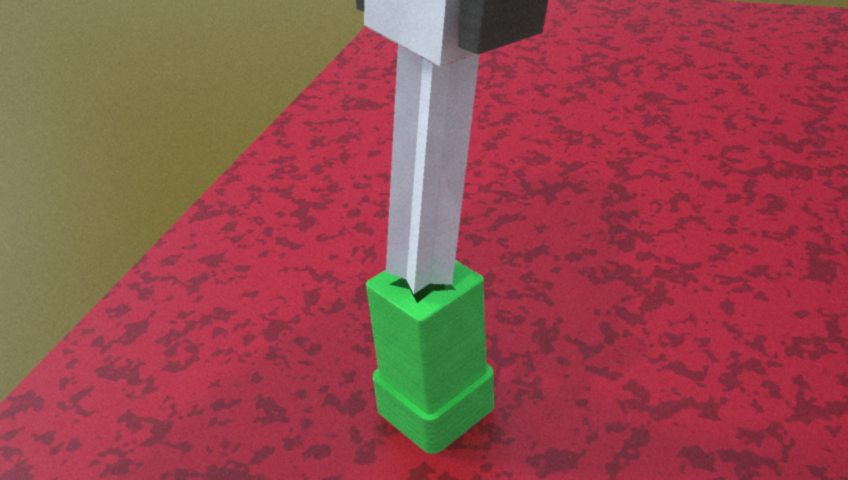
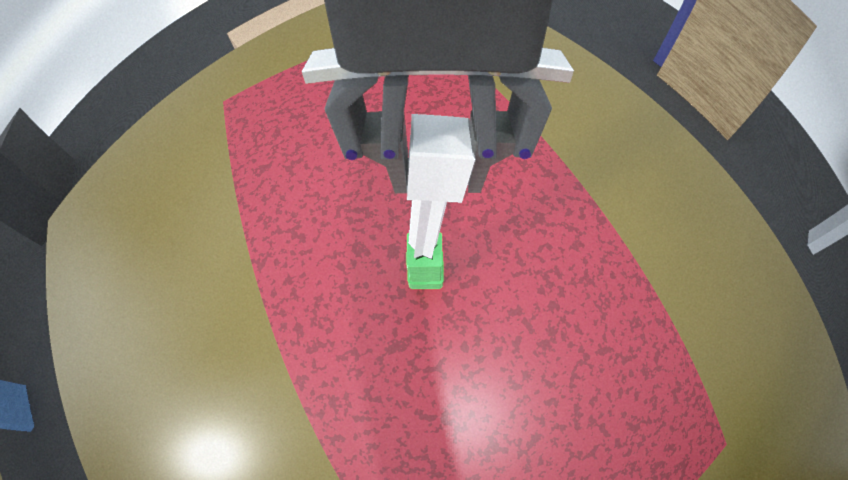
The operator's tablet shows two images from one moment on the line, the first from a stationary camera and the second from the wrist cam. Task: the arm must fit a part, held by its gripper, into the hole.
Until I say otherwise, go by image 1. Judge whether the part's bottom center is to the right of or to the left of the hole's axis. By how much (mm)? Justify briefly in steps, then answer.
Bottom at (421, 271), hole at (424, 279)
Gap along the axis ≈ 2.4 mm
Pushed straight in, it lands at (421, 278)
Its miss has a component of 2.5 px to the left
Scale that way ≈ 3.54 px/mm
Offset = 2.5 / 3.54 = 0.7 mm
Final answer: left, 0.7 mm

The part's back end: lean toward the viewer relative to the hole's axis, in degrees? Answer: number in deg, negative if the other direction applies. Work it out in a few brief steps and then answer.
If it were straight, the part would be seen about 51° from end-on
It's seen about 50° from end-on
Its back end leans 51 - 50 = 1° toward the viewer, so its bottom points away from the viewer
Final answer: 1

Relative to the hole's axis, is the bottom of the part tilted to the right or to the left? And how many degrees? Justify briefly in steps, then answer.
Bottom at (421, 271)
50 mm back along its center line: (434, 115)
If it were straight, that would be at (406, 113)
The difference has a component of 27.8 px to the right
At about 4.07 px/mm, that's 27.8 / 4.07 = 6.8 mm
Its back end leans asin(6.8 / 50) = 8° that way, so its bottom points to the left
Final answer: left, 8 deg

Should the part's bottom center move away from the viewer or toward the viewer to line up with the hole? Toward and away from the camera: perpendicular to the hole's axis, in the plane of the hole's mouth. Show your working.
Image 1: bottom at (421, 271), hole at (424, 279)
Image 2: bottom at (422, 247), hole at (424, 248)
Let g be the gap along the axis, d the offset away from image 1's camera, and s the offset to the right in image 1
s ≈ -0.7 mm
In image 1 it looks 2.4 mm out along the axis: 0.77 g + 0.64 d = 2.4
In image 2 it looks -1.1 mm across the axis (right is positive): -0.73 d + 0.68 s = -1.1
Solving: g = 2.4 mm, d = 0.9 mm
Final answer: toward
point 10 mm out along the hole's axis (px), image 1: (421, 252)
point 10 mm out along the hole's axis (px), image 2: (424, 243)
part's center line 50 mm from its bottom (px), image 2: (429, 205)
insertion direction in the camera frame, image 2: [0.02, 0.39, 0.92]
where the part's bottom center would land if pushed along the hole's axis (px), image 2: (422, 248)
